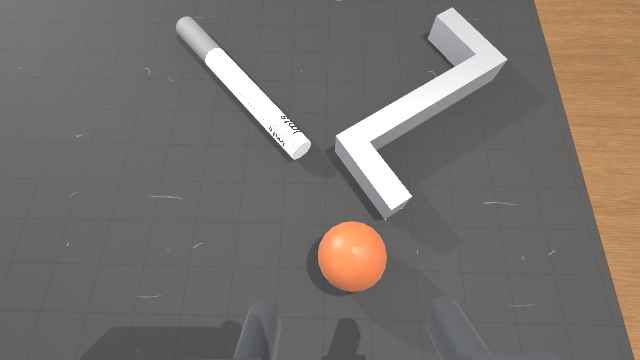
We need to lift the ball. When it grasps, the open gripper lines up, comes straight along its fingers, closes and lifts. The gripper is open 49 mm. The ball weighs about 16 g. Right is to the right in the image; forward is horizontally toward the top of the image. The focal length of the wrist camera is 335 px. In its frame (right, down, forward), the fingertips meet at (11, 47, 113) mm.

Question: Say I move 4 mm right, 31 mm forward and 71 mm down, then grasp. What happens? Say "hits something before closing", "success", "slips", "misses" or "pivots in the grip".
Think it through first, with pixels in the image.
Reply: Open fingertips: (305, 257) and (391, 256)
Their height above the table: 11 mm
Way in: clear.
The fingers overlap it by 25 mm from their tips.
Width at the pads: 36 mm
Once gripped, the pads press on it about 5° from head-on.
Weight: about 16 g
Center of mass: (352, 255)
The pads can hold that.
Answer: success
